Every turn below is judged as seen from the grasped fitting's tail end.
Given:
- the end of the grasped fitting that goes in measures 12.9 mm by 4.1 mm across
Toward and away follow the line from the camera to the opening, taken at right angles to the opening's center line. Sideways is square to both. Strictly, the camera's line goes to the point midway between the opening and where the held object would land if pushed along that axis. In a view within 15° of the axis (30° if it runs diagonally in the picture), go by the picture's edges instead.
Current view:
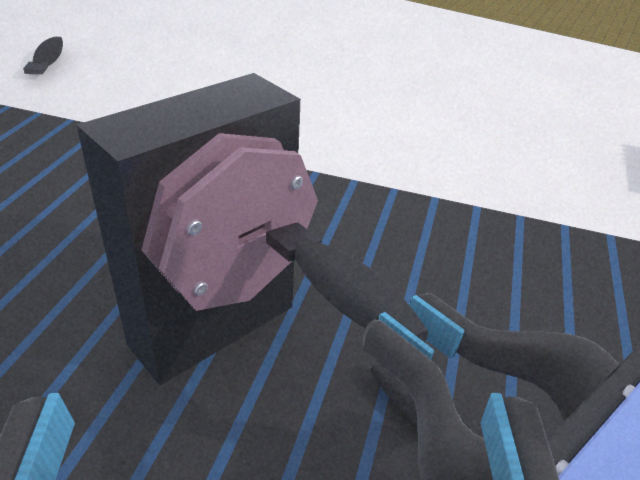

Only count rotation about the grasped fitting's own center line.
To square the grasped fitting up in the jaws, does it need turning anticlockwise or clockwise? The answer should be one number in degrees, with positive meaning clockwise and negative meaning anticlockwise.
2.0
